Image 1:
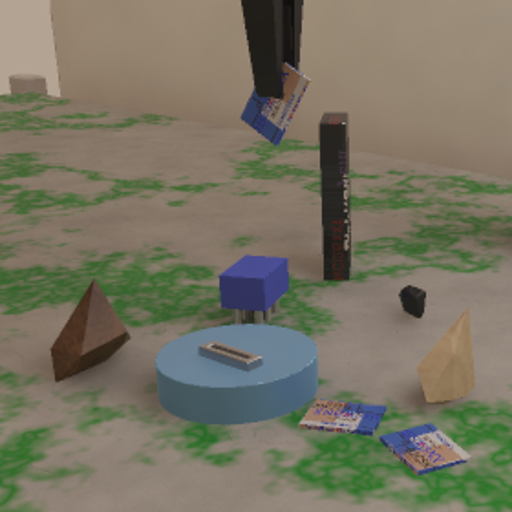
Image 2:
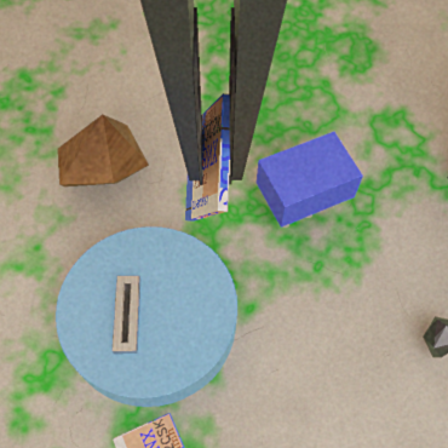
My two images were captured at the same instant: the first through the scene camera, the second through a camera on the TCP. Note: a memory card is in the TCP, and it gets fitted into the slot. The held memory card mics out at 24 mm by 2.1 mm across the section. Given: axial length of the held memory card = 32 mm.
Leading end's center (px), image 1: (258, 132)
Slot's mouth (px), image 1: (229, 351)
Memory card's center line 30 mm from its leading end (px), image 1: (288, 70)
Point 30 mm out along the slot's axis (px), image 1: (225, 287)
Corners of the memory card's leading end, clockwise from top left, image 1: (239, 118), (243, 118), (278, 146), (275, 145)
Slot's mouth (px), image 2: (126, 311)
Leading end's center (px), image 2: (191, 173)
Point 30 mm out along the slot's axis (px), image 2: (113, 283)
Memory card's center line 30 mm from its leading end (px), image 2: (222, 153)
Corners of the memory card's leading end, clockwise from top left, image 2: (189, 126), (197, 127), (192, 221), (184, 220)
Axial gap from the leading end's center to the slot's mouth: 93 mm
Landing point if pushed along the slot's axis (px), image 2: (201, 300)
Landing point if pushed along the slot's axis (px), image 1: (269, 329)
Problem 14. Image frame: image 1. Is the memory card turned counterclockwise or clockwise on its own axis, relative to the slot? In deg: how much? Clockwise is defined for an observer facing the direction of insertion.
0°
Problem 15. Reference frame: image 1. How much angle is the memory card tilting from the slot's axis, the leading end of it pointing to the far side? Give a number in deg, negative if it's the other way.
7
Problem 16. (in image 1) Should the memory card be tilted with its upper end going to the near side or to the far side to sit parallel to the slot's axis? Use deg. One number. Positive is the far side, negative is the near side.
7
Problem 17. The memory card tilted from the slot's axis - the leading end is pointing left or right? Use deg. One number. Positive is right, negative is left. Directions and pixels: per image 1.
-27
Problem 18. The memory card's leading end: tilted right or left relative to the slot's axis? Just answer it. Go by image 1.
Left
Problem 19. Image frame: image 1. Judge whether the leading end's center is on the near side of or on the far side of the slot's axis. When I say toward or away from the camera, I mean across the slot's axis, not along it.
Far side
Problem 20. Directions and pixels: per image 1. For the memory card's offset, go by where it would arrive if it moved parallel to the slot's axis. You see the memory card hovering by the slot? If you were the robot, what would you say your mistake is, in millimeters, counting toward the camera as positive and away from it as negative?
-23 mm
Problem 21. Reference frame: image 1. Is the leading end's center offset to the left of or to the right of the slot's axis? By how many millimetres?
Right, 18 mm
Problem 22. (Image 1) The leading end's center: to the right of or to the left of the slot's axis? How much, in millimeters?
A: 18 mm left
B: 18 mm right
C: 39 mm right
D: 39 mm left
B
